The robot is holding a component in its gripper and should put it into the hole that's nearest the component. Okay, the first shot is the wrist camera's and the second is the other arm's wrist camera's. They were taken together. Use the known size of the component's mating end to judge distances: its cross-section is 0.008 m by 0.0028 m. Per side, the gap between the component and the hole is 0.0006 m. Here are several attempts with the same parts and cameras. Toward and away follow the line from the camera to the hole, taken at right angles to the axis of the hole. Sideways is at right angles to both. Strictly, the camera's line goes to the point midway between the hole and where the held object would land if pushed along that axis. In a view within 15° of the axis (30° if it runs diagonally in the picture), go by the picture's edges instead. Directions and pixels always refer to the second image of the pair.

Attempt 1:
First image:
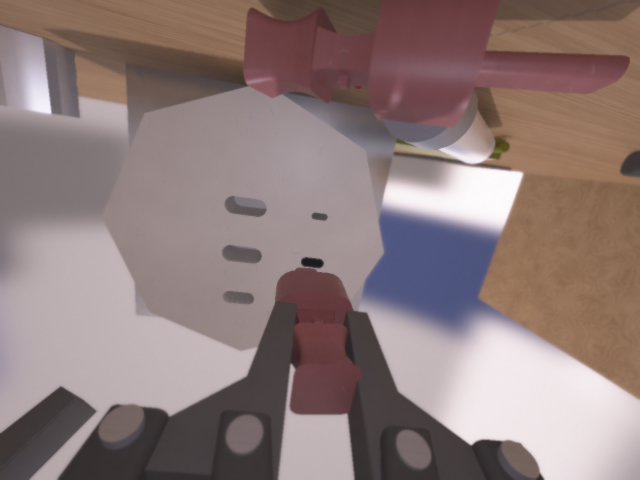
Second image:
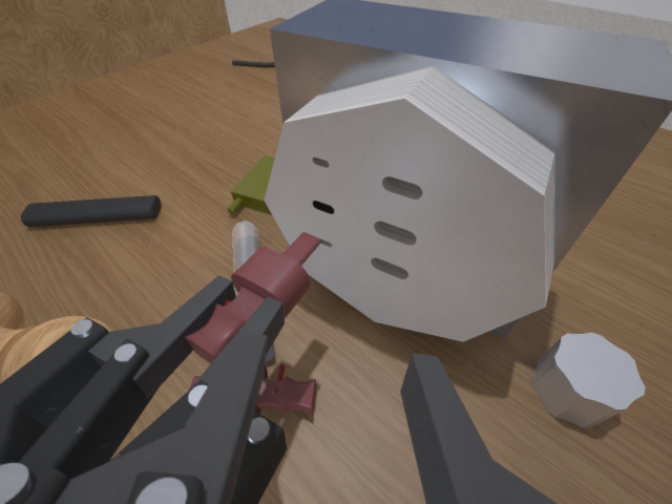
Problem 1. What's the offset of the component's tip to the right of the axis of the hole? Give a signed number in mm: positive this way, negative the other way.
3.7
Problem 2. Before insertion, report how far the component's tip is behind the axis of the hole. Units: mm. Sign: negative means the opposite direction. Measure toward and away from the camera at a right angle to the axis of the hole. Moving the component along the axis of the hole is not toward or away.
0.1
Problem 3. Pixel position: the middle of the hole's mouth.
(323, 207)
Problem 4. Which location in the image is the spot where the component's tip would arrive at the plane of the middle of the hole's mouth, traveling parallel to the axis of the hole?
(330, 214)
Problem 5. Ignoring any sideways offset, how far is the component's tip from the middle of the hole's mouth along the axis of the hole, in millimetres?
13.5 mm

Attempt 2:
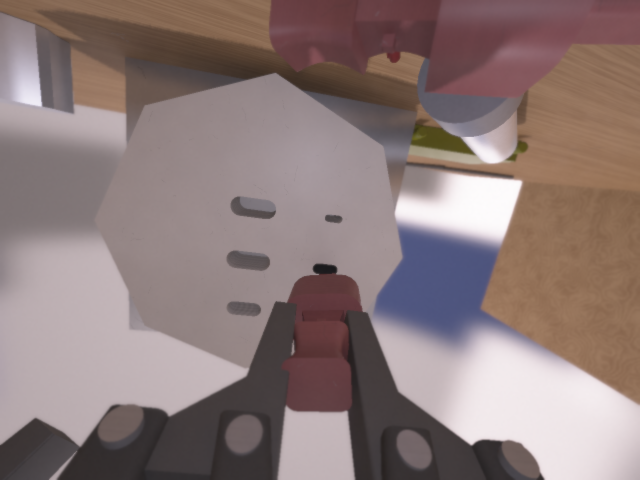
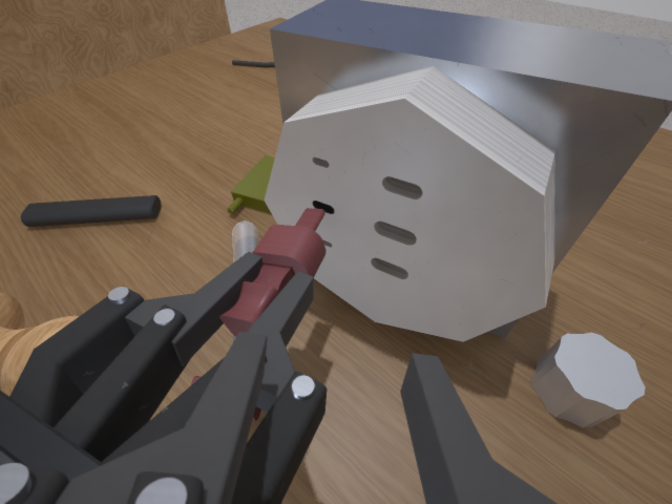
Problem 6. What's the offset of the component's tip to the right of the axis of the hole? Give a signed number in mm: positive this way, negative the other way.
-1.2
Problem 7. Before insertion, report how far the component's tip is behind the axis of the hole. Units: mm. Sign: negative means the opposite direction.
-0.7
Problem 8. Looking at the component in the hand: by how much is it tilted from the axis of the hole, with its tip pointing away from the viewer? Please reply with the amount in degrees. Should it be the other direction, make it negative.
5
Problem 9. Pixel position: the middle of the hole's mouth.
(323, 207)
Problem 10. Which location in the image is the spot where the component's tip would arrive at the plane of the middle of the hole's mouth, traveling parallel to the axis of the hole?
(321, 204)
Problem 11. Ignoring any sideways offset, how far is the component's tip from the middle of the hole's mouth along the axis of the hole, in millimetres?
4.4 mm

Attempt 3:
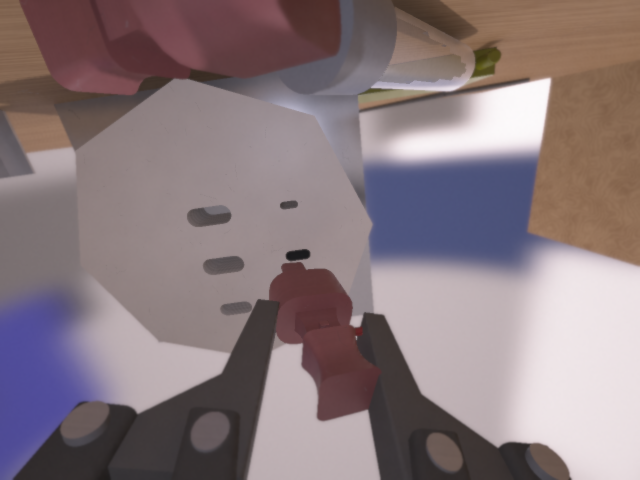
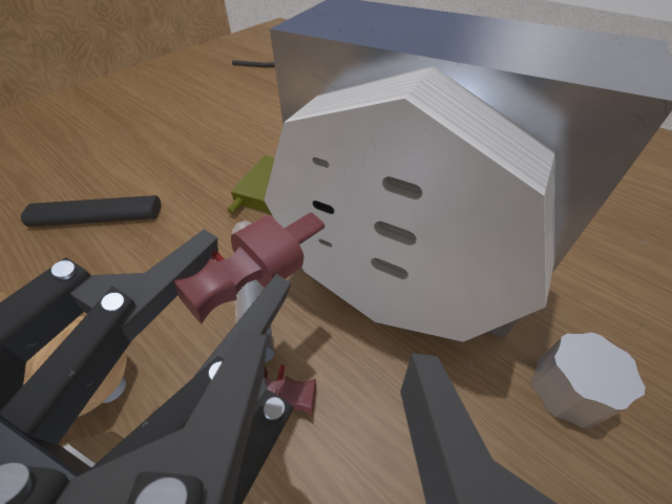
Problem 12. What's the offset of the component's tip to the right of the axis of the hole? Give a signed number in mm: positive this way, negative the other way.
1.3
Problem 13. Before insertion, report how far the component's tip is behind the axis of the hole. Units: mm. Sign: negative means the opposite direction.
-1.4
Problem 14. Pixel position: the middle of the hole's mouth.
(323, 207)
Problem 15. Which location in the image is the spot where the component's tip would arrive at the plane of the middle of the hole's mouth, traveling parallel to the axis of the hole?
(327, 207)
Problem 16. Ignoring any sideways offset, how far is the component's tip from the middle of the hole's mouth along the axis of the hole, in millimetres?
7.2 mm

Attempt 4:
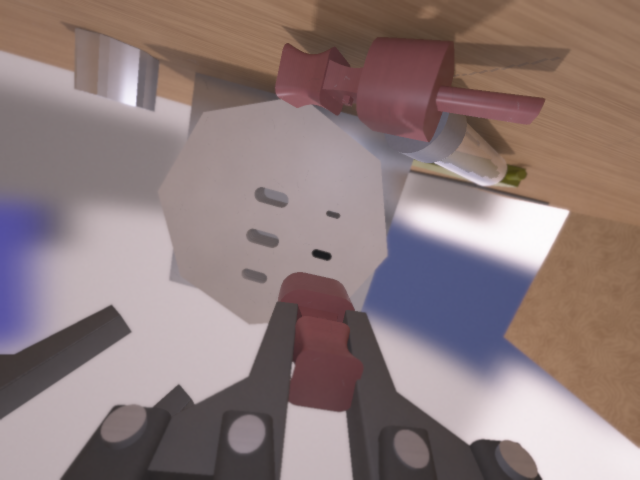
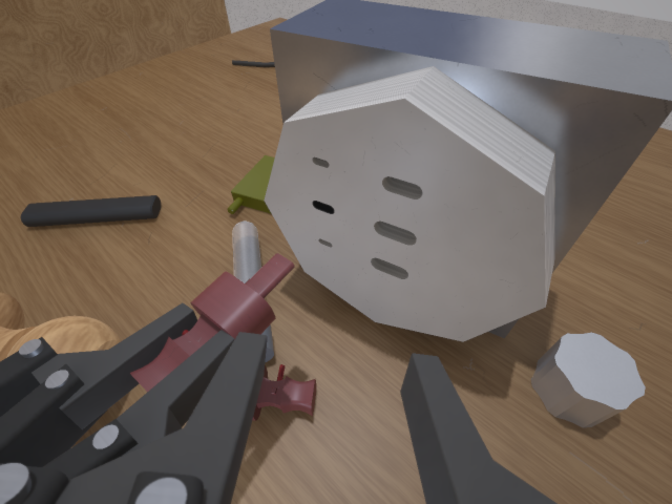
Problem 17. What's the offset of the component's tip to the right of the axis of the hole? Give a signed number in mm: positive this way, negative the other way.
1.7
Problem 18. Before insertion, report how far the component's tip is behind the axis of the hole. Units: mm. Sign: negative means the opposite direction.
-1.7
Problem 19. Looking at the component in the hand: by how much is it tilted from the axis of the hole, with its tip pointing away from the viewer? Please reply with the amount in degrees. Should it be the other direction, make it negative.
-8
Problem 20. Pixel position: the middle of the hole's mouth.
(323, 207)
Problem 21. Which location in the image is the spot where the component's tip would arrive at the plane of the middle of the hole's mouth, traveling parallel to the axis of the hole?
(328, 208)
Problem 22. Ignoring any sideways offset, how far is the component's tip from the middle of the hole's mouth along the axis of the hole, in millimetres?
27.7 mm

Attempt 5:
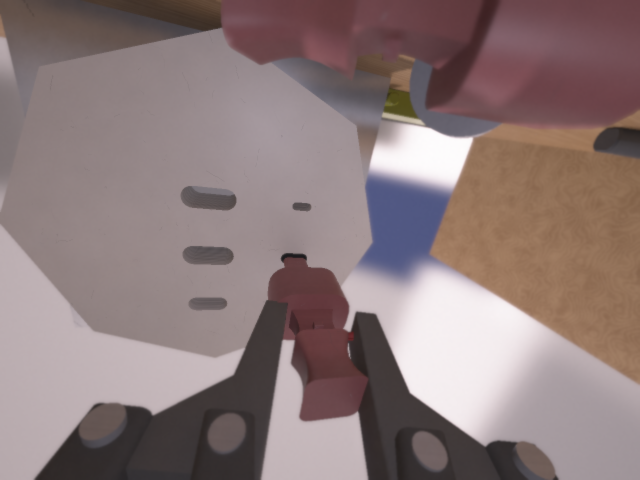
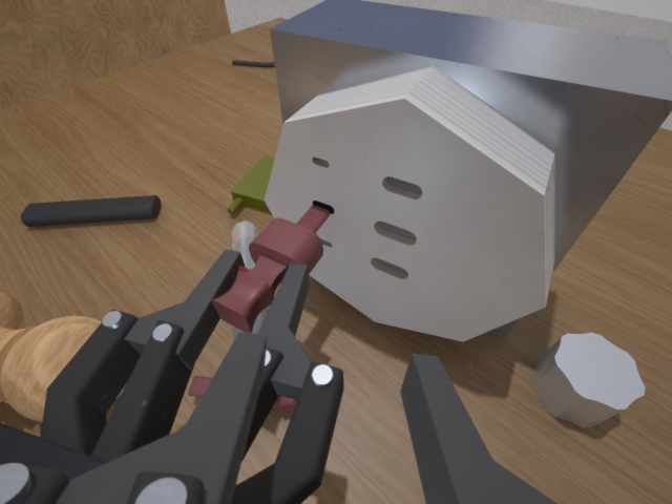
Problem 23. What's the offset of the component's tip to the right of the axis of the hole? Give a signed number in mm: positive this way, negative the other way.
0.0
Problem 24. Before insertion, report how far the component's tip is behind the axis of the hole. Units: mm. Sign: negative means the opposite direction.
0.0
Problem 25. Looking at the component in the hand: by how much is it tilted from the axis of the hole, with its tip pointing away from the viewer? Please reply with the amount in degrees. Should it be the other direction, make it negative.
0
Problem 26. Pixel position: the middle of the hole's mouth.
(323, 207)
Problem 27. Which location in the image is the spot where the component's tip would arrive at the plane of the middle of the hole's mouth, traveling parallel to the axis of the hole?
(323, 207)
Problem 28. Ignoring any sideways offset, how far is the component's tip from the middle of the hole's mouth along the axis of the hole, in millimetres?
1.8 mm
